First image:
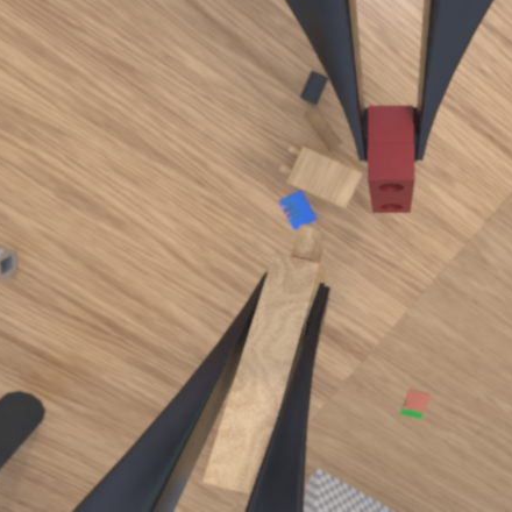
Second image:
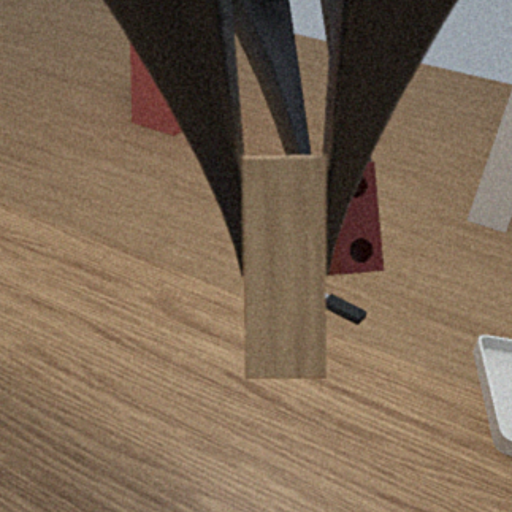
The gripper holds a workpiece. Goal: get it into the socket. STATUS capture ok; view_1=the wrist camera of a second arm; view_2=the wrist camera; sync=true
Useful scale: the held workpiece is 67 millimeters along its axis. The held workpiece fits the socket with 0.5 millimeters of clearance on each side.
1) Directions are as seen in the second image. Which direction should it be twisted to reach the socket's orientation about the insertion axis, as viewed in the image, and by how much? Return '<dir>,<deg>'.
counterclockwise,4
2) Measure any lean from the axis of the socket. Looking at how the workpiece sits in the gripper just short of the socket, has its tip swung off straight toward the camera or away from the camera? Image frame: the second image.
Its tip has swung 14° away from the camera.
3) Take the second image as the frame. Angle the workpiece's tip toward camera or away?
toward
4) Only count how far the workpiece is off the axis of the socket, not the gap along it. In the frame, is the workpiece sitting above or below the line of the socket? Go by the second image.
Below
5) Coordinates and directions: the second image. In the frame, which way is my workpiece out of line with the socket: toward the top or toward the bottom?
bottom
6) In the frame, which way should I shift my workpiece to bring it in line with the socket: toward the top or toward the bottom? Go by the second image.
top
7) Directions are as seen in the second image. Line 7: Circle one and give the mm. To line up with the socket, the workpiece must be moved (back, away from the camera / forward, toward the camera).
Back, away from the camera, 27 mm
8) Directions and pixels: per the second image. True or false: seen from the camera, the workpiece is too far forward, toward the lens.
True
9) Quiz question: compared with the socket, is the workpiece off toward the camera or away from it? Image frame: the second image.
Toward it
